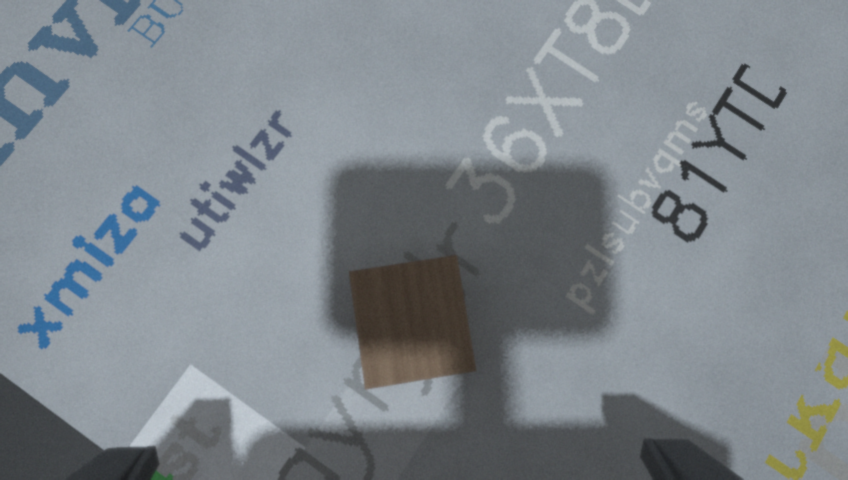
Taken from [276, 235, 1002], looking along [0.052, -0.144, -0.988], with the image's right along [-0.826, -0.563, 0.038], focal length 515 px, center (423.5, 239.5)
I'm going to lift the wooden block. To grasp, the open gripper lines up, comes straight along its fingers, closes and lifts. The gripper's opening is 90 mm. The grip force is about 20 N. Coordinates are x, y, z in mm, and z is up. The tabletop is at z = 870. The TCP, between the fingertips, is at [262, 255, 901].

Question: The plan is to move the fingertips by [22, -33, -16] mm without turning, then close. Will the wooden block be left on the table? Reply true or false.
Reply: true

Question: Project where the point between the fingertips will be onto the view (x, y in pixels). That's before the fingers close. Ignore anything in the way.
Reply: [405, 249]

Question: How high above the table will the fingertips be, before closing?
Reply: 16 mm

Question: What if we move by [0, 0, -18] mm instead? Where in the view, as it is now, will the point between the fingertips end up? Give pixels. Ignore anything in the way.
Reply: [404, 429]

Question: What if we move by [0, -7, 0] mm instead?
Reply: [425, 417]
